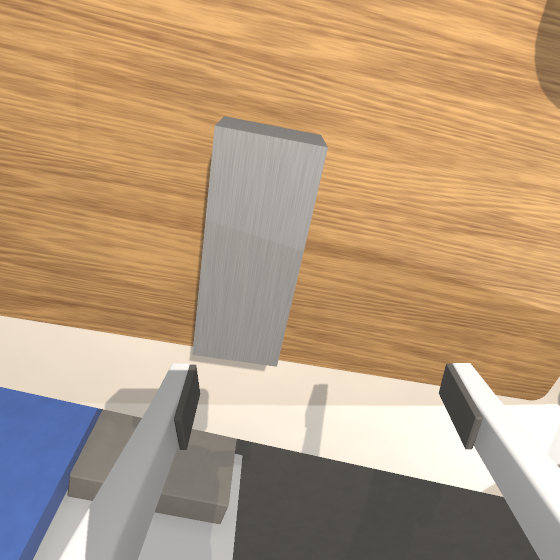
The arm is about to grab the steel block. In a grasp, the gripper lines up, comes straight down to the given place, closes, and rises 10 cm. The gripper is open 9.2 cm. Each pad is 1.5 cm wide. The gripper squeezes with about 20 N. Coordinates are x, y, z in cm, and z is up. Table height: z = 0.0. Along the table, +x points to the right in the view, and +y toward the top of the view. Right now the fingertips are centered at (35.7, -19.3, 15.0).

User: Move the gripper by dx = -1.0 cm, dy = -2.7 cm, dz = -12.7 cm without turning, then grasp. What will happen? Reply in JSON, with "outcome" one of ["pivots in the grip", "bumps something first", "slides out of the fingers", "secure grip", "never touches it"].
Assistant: {"outcome": "bumps something first"}
